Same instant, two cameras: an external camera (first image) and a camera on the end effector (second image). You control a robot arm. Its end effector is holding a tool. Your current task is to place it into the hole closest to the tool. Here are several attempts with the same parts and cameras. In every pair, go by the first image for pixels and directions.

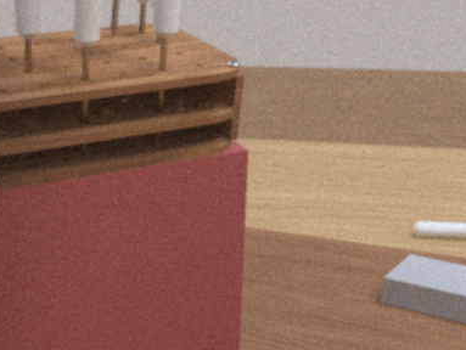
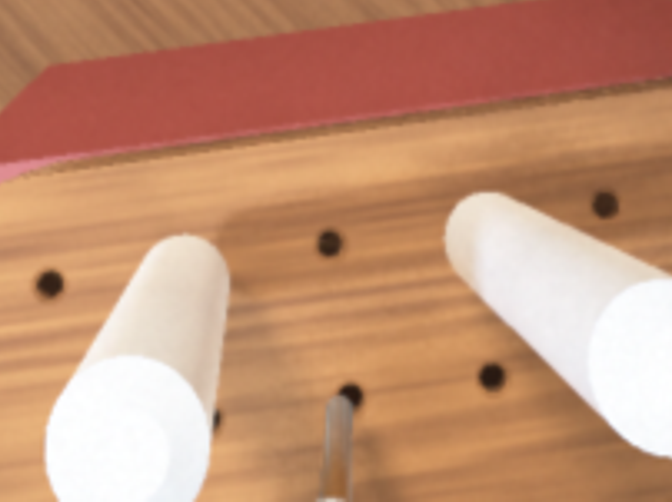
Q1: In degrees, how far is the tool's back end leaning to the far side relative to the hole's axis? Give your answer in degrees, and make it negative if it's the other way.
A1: 4
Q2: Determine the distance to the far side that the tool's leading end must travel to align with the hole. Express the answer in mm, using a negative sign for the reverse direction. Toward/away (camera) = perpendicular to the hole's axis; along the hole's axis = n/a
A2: 1.2
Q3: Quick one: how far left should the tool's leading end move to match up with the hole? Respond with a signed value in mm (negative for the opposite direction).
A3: 2.1
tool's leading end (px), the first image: [113, 37]

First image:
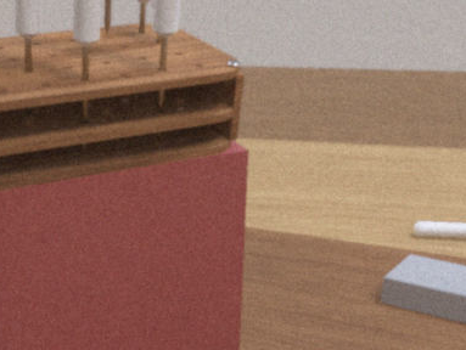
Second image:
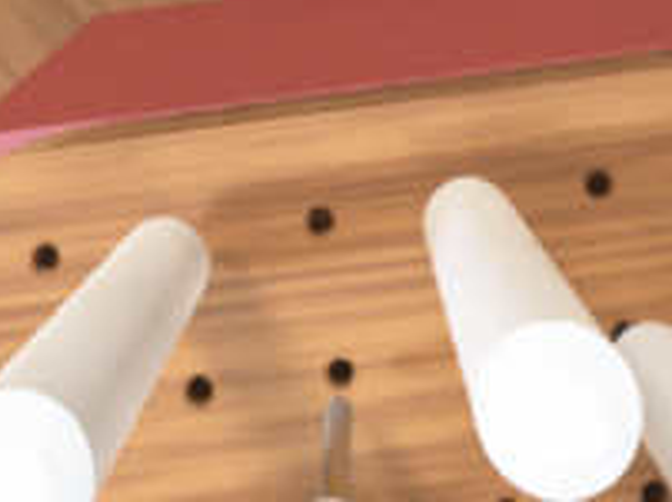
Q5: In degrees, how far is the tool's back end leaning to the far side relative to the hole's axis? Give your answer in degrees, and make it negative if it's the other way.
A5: 0
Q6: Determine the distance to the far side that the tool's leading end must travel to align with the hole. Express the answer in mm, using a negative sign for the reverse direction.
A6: 0.1
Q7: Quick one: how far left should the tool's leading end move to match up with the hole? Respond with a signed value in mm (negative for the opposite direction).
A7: 0.0
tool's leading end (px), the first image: [107, 34]
